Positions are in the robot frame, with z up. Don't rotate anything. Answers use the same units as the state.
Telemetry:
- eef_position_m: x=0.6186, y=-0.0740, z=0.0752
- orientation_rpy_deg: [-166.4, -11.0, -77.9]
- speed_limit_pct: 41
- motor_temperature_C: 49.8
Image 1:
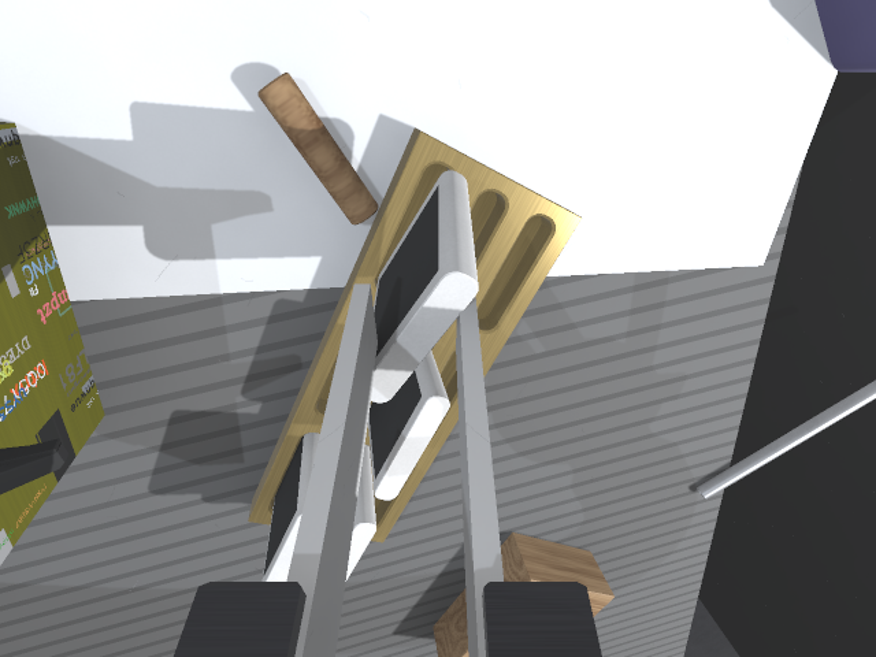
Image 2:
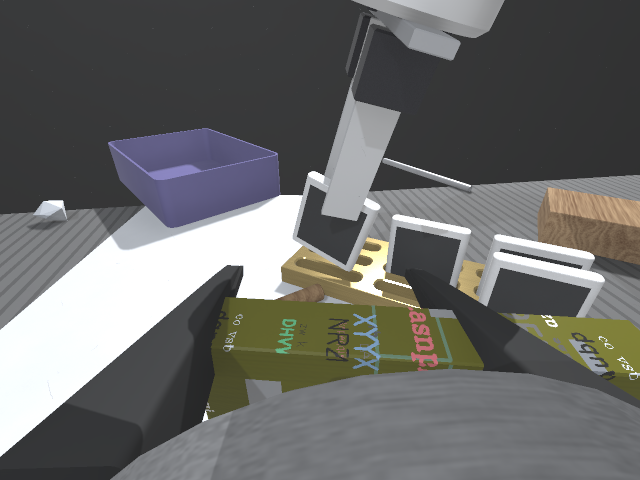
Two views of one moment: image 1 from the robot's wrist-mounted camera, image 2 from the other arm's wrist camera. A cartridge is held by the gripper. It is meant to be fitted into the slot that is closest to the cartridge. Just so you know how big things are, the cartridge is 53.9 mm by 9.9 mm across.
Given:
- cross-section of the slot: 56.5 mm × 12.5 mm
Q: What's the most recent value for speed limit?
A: 41%
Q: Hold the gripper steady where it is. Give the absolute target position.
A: x=0.6186, y=-0.0740, z=0.0752
